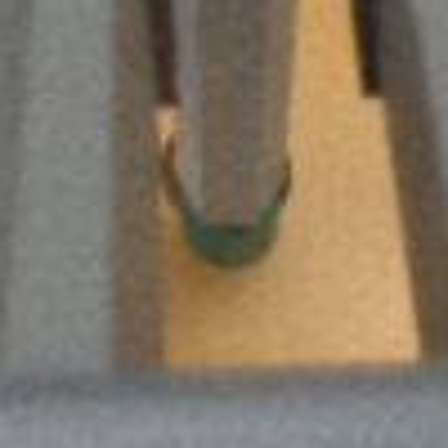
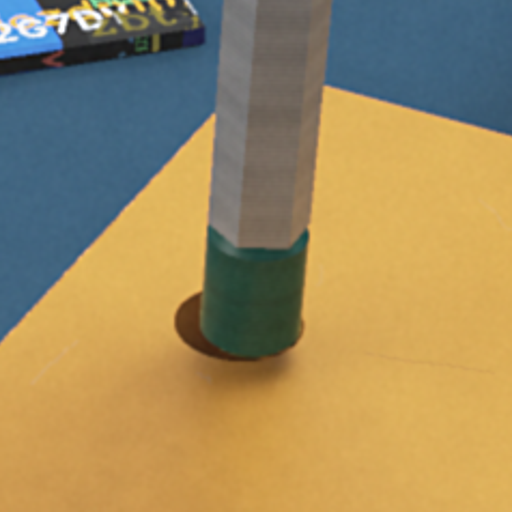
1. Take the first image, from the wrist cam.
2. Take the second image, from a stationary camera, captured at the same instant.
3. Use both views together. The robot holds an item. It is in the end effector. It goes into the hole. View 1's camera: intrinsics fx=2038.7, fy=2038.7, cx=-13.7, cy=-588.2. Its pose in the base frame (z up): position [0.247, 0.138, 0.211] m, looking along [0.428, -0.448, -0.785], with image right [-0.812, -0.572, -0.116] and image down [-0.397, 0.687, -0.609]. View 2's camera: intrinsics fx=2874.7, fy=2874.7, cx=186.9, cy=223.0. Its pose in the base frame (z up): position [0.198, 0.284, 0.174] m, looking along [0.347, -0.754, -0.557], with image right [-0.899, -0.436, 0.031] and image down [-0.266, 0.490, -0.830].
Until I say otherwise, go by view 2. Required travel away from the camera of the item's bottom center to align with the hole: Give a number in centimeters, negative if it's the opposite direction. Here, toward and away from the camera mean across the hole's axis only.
0.5

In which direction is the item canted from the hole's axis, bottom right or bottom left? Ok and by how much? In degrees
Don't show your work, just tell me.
left, 2°
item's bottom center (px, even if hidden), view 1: (229, 219)
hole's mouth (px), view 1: (225, 170)
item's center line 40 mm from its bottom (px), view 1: (231, 53)
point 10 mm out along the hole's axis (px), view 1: (223, 134)
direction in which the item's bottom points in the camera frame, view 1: [0.09, 0.61, 0.79]
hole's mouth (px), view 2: (239, 322)
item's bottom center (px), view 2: (249, 334)
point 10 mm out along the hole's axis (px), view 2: (243, 231)
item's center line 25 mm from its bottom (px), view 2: (270, 93)
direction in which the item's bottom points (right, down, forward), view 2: [-0.06, 0.83, 0.55]
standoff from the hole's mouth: 0.2 cm
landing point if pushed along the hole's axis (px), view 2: (248, 354)
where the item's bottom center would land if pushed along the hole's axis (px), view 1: (229, 226)
